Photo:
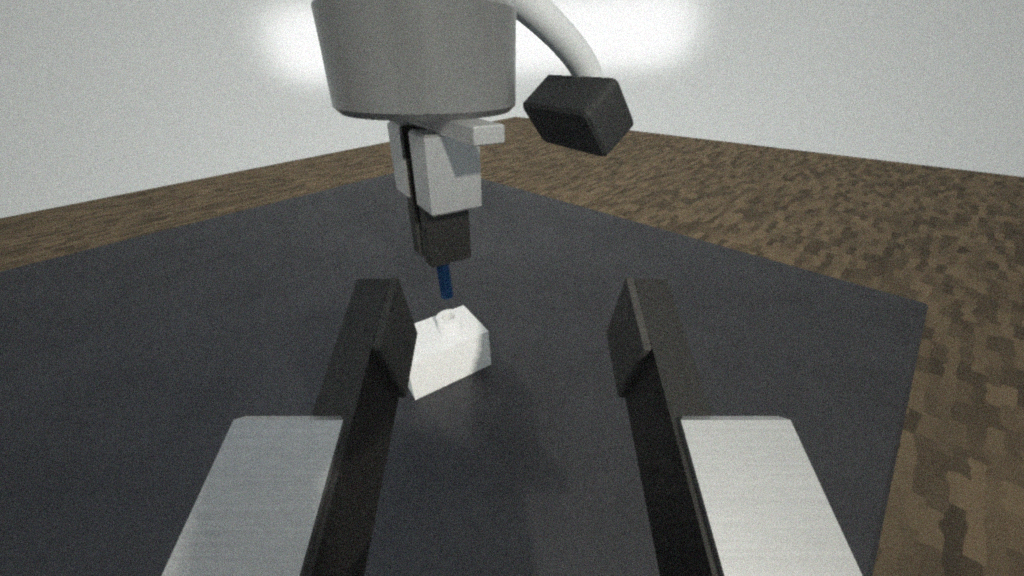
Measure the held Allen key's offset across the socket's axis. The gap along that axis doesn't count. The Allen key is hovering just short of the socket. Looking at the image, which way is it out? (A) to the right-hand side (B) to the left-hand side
A
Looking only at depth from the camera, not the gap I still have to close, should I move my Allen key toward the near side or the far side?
Toward the near side.
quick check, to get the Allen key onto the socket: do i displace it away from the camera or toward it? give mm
toward the camera, 5.4 mm
